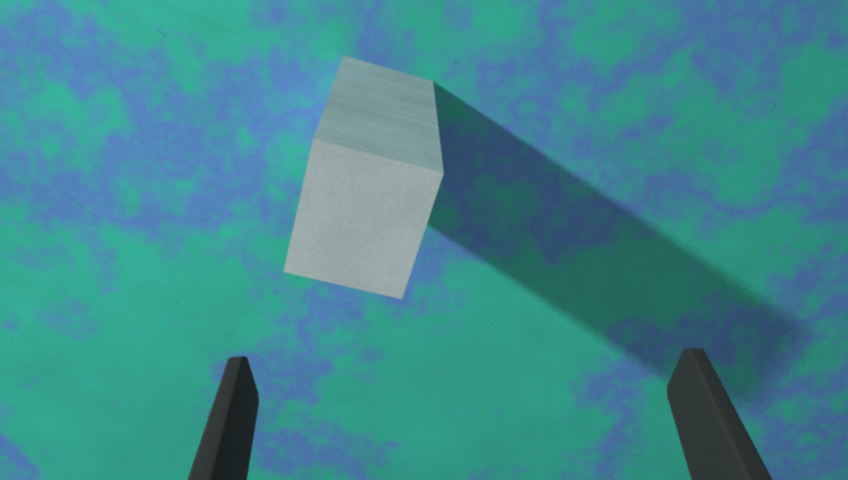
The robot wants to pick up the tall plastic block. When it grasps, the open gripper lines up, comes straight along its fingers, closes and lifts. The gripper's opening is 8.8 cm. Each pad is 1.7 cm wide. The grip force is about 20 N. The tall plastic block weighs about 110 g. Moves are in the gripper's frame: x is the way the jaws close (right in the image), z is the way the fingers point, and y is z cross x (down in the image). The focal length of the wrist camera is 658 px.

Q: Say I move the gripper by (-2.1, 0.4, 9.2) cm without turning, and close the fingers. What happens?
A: It's held firmly, and lifts cleanly.

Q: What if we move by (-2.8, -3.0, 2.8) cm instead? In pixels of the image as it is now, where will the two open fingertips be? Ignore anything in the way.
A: (111, 180) and (536, 174)
